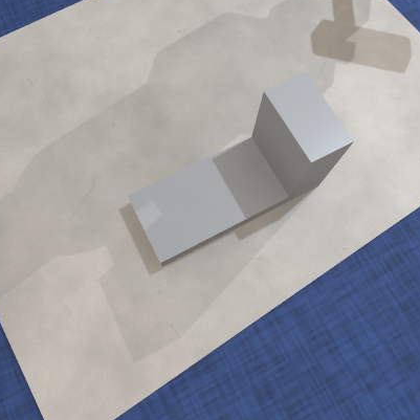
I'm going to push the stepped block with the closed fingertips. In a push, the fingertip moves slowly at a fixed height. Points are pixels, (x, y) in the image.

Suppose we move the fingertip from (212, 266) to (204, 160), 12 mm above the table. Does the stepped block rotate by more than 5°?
Yes
